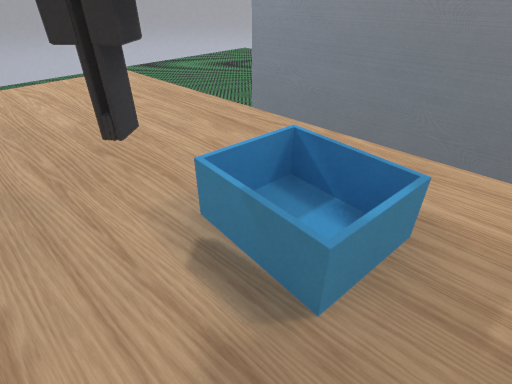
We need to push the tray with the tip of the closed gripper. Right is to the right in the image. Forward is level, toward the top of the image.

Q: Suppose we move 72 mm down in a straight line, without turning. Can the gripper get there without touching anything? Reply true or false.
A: false
